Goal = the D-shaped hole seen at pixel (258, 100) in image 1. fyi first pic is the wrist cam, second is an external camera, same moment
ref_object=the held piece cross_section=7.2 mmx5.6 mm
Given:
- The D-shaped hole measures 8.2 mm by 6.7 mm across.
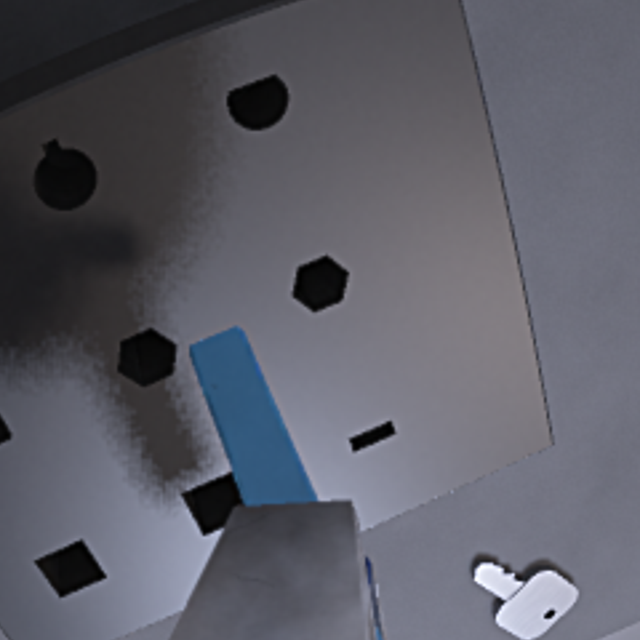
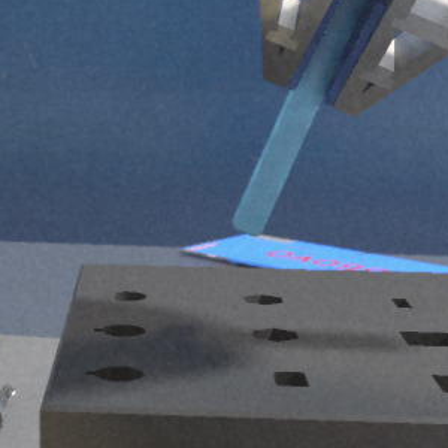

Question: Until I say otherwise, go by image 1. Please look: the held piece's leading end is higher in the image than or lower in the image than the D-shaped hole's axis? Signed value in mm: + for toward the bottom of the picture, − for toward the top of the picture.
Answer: 25.4
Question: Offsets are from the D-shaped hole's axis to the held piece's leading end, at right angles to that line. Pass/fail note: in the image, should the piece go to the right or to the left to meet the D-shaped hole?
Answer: To the right
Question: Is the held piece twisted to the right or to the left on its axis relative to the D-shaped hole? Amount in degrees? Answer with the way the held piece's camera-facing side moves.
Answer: Right, 1°
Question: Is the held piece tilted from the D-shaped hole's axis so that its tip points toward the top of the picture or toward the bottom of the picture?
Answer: Up
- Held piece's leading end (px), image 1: [216, 343]
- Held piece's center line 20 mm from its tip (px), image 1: [269, 473]
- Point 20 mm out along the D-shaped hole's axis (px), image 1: [294, 126]
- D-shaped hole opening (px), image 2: [127, 296]
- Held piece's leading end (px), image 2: [241, 229]
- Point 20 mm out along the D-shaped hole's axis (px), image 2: [129, 201]
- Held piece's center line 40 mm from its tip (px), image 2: [332, 28]
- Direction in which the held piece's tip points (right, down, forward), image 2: [-0.37, 0.89, 0.29]
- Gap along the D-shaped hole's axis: 17.7 mm
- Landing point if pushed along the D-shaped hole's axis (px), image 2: [237, 319]
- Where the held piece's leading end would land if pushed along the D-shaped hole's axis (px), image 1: [196, 291]
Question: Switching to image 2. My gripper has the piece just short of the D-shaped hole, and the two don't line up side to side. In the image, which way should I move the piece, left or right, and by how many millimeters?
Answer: Left, 22.2 mm
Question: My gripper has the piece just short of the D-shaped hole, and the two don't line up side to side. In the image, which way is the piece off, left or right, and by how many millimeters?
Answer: Right, 22.2 mm
